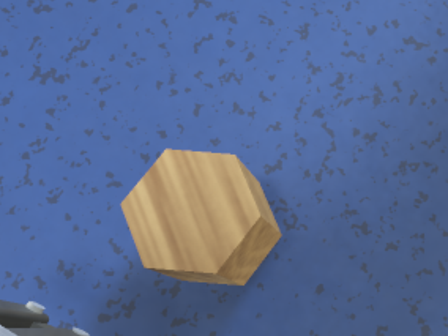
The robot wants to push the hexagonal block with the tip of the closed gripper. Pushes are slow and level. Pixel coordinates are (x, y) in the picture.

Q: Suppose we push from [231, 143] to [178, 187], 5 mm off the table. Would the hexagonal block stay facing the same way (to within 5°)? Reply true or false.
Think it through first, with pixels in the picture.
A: In the picture, it goes mostly left.
The center of mass is at [206, 220]. Projected to the push's height, it's at [216, 227].
The push's line passes above the center of mass.
Pushing left, above the center of mass, turns it counterclockwise.
Answer: false
